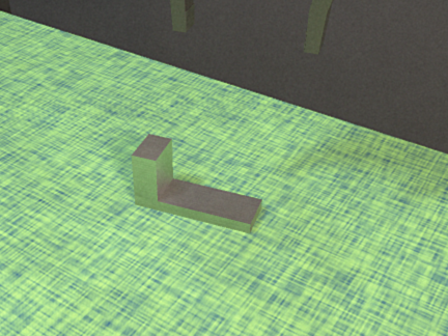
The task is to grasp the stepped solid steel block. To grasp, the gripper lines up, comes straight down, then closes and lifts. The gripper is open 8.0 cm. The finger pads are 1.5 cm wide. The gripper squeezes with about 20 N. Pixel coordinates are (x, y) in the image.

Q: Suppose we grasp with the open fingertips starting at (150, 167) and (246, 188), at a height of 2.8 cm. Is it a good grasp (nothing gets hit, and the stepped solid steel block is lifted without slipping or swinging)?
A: No.
